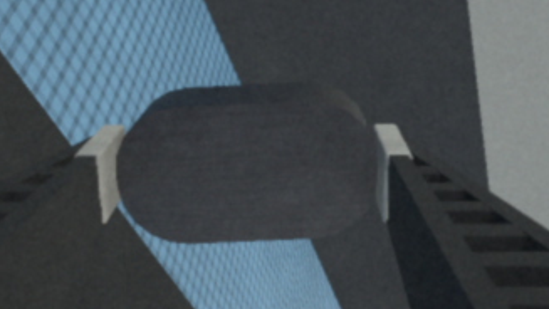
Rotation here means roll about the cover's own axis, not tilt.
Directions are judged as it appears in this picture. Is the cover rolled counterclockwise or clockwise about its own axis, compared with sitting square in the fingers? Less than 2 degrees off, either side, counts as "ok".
Counterclockwise
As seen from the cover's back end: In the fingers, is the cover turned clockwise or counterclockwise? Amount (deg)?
2.6 degrees counterclockwise
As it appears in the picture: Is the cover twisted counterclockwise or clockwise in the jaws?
Counterclockwise
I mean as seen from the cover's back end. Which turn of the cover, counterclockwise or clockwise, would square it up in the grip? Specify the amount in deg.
2.6 degrees clockwise
